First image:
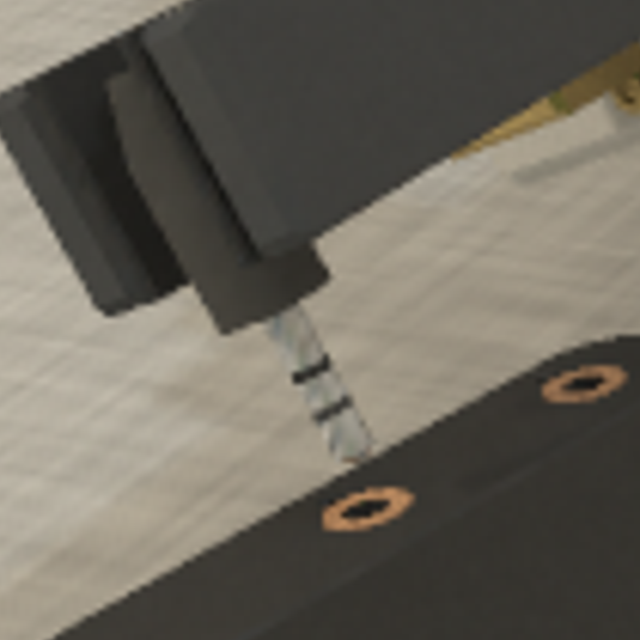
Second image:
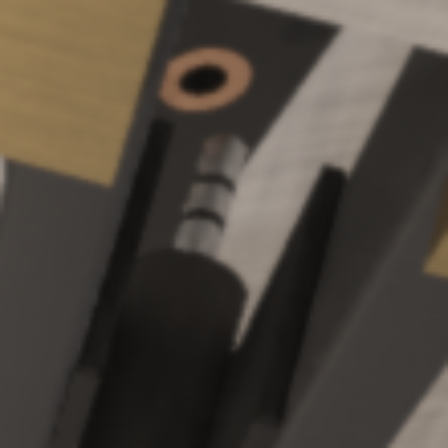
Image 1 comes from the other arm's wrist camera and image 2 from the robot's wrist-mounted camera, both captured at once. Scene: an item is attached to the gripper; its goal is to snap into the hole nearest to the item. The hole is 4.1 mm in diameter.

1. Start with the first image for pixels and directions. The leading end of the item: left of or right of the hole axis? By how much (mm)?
Right, 0.6 mm
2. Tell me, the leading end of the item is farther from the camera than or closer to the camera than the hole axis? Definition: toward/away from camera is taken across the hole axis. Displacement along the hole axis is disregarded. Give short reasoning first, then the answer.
The first image: tip at (359, 457), hole at (366, 509)
The second image: tip at (226, 143), hole at (203, 80)
Let g be the gap along the axis, d the offset away from the first image's camera, and s the offset to the right in the first image
s ≈ 0.6 mm
In the first image it looks 4.3 mm out along the axis: 0.93 g + 0.37 d = 4.3
In the second image it looks 5.1 mm out along the axis: 0.8 g - 0.52 d - 0.3 s = 5.1
Solving: g = 5.4 mm, d = -1.9 mm
=> Closer
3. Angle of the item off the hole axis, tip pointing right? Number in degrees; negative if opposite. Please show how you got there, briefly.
Tip at (359, 457)
10 mm back along its center line: (300, 350)
If it were straight, that would be at (326, 346)
The difference has a component of 25.9 px left
At about 12.59 px/mm, that's 25.9 / 12.59 = 2.1 mm
Its back end leans asin(2.1 / 10) = 12° that way, so its tip points right
=> 12
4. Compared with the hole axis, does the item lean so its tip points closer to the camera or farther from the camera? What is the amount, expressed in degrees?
Closer, 12 degrees
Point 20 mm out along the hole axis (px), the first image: (300, 288)
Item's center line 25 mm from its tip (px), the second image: (151, 406)
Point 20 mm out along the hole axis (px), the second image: (215, 294)
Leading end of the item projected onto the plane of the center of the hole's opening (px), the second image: (222, 88)
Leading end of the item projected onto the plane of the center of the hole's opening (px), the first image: (376, 515)
